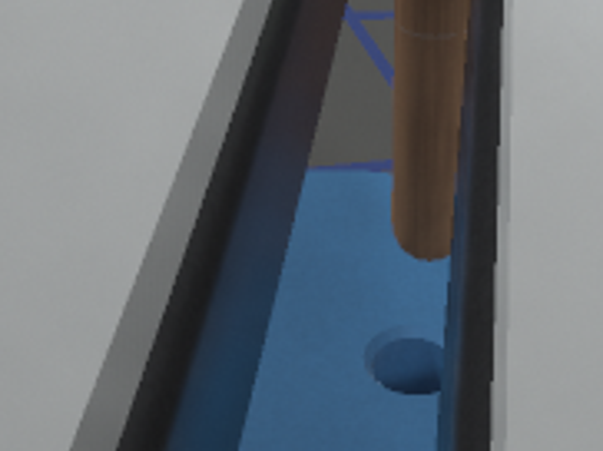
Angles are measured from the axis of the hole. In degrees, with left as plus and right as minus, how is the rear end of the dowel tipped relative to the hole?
+4°
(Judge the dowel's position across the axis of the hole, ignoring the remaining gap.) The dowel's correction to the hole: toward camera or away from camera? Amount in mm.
Away from camera, 1.0 mm.
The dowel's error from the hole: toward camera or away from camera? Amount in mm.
Toward camera, 1.0 mm.
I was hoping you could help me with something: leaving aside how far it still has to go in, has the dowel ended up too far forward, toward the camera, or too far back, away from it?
forward
